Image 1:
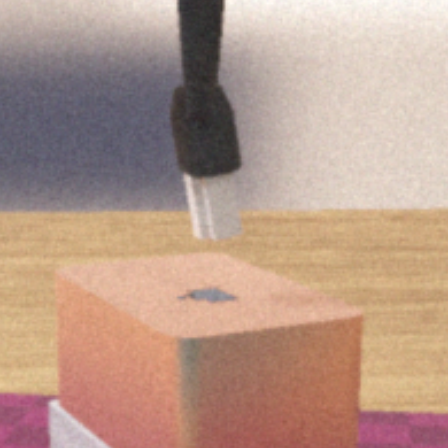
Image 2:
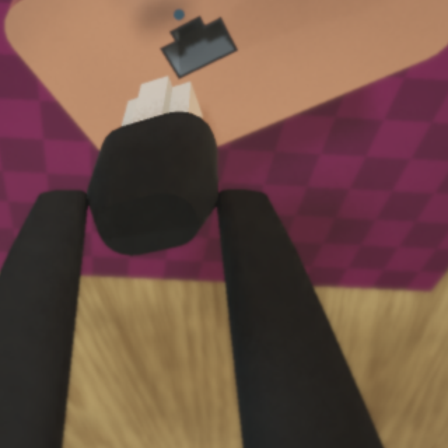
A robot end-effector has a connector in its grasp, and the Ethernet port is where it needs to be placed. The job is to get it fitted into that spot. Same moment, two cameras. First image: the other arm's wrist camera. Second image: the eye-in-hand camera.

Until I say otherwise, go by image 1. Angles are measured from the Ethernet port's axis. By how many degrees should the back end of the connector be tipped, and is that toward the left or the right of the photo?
9.6°, toward the right.

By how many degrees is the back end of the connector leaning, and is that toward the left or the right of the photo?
9.6°, toward the left.

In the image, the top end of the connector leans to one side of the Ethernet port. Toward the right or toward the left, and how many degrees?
Toward the left, 9.6°

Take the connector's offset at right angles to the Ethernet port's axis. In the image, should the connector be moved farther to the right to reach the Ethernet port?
No

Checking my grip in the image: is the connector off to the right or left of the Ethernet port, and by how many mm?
Right, 1.5 mm

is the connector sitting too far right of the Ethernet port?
yes

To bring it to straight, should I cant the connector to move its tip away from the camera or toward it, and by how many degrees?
Tip toward the camera, 5.0°

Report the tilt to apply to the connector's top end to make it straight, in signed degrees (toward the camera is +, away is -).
-5.0°

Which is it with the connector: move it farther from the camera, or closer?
Move it farther from the camera, 6.9 mm.

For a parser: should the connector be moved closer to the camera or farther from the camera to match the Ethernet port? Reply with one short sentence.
It should be moved farther from the camera.

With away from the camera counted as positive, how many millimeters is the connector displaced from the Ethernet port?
-6.9 mm
